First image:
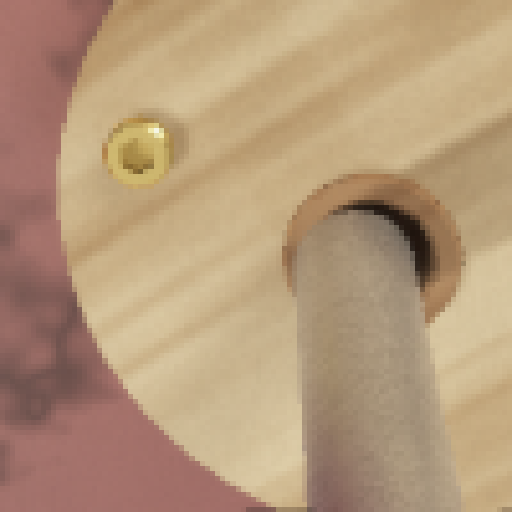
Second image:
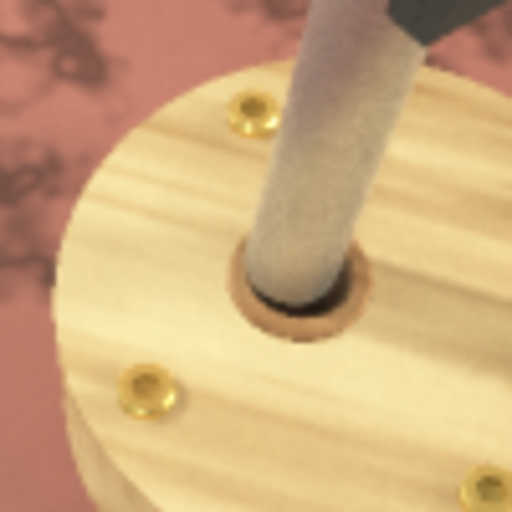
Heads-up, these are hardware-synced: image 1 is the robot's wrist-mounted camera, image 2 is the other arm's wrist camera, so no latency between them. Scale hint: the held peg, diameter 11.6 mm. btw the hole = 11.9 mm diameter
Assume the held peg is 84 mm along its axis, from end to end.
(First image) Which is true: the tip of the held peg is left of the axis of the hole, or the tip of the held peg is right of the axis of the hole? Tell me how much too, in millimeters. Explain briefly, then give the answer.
Tip at (353, 266), hole at (371, 262)
Gap along the axis ≈ 0.7 mm
Pushed straight in, it lands at (353, 263)
Its miss has a component of 17.7 px left
Scale that way ≈ 10.26 px/mm
Offset = 17.7 / 10.26 = 1.7 mm
=> Left, 1.7 mm
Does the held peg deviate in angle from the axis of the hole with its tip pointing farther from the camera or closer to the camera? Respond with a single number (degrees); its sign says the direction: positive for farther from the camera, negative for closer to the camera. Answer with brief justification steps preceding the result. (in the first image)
Tip at (353, 266)
30 mm back along its center line: (371, 407)
If it were straight, that would be at (334, 409)
The difference has a component of 6.1 px closer to the camera
At about 10.74 px/mm, that's 6.1 / 10.74 = 0.6 mm
Its rear end leans asin(0.6 / 30) = 1° that way, so its tip points farther from the camera
=> 1
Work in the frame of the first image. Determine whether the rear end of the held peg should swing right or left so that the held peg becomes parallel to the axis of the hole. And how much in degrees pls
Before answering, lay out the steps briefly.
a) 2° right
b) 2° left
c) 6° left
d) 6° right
Tip at (353, 266)
30 mm back along its center line: (371, 407)
If it were straight, that would be at (334, 409)
The difference has a component of 36.5 px right
At about 12.15 px/mm, that's 36.5 / 12.15 = 3.0 mm
Its rear end leans asin(3.0 / 30) = 6° that way, so its tip points left
=> c
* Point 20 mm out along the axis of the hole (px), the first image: (361, 351)
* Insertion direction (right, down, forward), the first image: [0.00, -0.54, 0.84]
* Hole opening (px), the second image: (300, 273)
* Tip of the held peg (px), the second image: (291, 261)
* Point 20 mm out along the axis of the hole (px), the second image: (318, 174)
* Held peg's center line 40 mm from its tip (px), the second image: (357, 61)
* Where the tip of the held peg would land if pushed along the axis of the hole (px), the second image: (290, 264)
